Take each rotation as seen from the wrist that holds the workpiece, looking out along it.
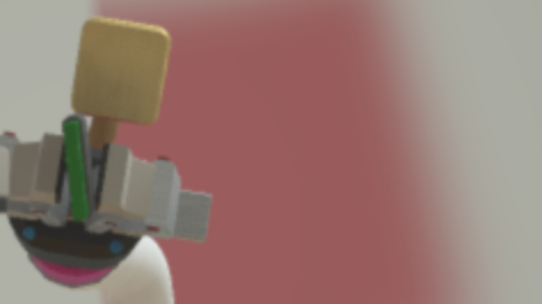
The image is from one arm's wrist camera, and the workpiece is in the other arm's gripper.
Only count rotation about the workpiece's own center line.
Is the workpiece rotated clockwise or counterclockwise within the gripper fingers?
clockwise
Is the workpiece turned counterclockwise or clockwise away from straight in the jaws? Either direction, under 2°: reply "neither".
clockwise
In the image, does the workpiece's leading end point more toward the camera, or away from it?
toward
